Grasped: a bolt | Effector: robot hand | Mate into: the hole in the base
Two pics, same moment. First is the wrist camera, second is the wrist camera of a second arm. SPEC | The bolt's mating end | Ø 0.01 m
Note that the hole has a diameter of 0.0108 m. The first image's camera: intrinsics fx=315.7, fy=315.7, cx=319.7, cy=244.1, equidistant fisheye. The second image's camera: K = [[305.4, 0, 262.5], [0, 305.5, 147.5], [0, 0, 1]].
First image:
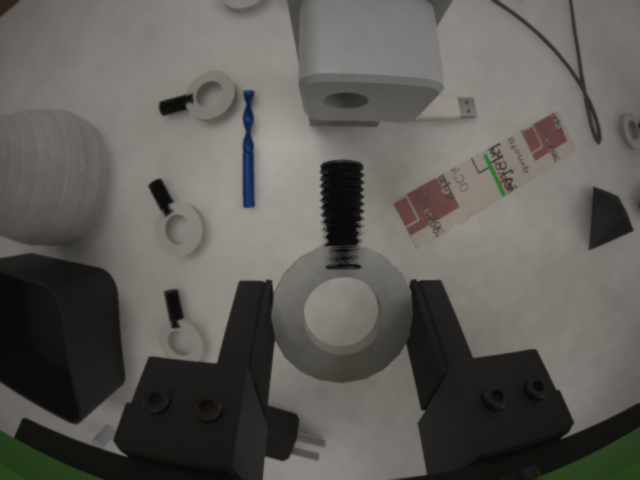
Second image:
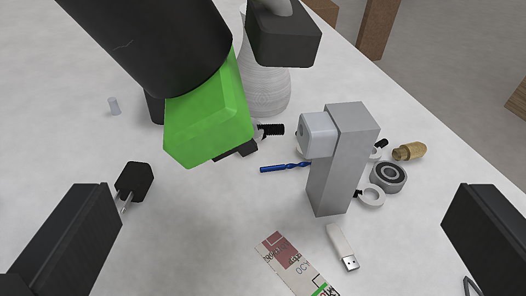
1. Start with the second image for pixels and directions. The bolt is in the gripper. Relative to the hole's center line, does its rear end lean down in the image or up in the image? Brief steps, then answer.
Leading end at (283, 129)
20 mm back along its center line: (259, 130)
If it were straight, that would be at (259, 131)
The difference has a component of 1.5 px up in the image
At about 1.21 px/mm, that's 1.5 / 1.21 = 1.2 mm
Its rear end leans asin(1.2 / 20) = 3° that way, so its leading end points down in the image
=> up
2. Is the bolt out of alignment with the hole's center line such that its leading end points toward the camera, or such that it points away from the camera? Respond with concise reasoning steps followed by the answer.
If it were straight, the bolt would be seen about 76° from end-on
It's seen about 73° from end-on
Its rear end leans 76 - 73 = 3° toward the camera, so its leading end points away from the camera
=> away
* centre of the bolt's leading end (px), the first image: (341, 164)
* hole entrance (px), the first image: (345, 101)
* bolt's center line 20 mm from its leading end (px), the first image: (342, 255)
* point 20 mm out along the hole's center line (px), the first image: (346, 184)
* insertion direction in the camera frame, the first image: [0.00, -1.00, -0.09]
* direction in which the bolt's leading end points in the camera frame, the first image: [0.00, -1.00, -0.01]
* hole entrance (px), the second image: (301, 130)
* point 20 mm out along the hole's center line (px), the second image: (278, 132)
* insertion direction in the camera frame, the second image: [0.98, -0.10, 0.17]
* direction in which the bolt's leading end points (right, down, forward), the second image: [0.97, -0.04, 0.24]
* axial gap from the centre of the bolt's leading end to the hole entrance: 15.8 mm
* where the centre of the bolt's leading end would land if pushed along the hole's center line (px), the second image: (301, 127)
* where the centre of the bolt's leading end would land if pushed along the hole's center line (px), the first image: (341, 98)
